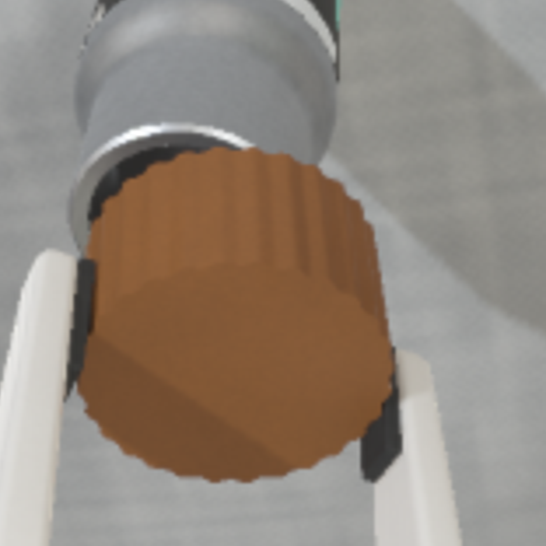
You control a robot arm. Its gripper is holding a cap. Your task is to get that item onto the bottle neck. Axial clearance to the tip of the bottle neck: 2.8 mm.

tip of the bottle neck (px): [184, 225]
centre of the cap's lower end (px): [231, 263]
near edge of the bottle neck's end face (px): [196, 132]
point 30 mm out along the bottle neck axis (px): [152, 416]
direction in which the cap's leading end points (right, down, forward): [0.00, -0.54, 0.84]
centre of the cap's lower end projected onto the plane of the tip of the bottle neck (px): [233, 247]

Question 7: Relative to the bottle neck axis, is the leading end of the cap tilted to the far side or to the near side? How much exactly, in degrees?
near side, 1.2°

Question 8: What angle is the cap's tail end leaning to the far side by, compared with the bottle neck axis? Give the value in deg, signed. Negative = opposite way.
1.2

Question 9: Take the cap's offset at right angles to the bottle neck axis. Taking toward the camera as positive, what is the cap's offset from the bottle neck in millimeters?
-2 mm

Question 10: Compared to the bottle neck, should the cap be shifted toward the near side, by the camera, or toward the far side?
Toward the near side, 2 mm.

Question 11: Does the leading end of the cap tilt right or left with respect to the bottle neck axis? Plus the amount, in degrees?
left, 5.8°
